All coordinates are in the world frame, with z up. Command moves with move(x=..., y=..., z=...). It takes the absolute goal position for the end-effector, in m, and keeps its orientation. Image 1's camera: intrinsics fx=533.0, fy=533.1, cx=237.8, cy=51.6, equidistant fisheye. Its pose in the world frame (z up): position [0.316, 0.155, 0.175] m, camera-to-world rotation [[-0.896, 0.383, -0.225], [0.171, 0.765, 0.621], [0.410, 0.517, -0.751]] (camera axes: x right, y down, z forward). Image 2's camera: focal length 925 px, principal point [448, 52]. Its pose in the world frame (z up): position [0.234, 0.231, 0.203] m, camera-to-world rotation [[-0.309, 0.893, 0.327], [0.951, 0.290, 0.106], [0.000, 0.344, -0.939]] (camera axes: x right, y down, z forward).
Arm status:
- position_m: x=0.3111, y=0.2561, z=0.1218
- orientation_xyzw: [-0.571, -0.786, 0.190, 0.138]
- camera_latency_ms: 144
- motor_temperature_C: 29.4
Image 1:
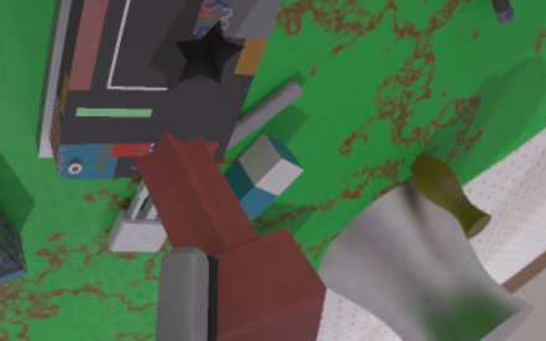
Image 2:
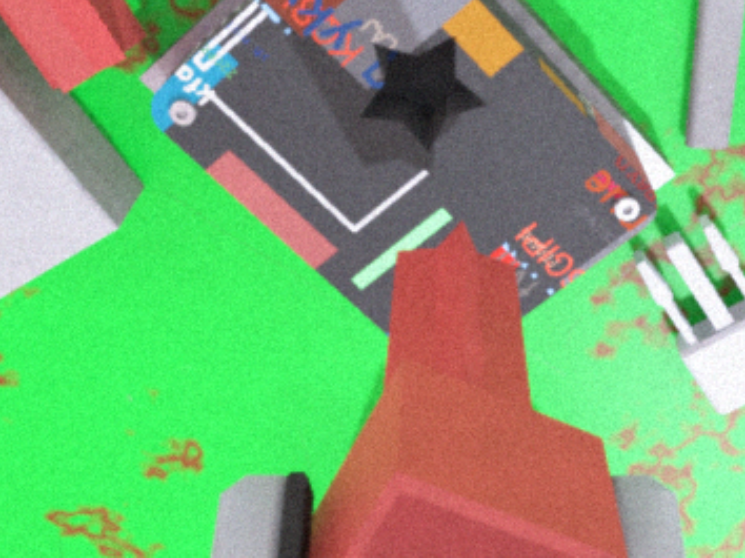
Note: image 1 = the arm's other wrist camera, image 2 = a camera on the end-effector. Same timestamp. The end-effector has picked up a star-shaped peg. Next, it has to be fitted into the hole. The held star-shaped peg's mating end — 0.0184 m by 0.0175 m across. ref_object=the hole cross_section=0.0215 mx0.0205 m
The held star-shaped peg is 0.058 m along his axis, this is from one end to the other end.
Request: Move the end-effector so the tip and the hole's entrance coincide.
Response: move(x=0.2904, y=0.2438, z=0.1046)
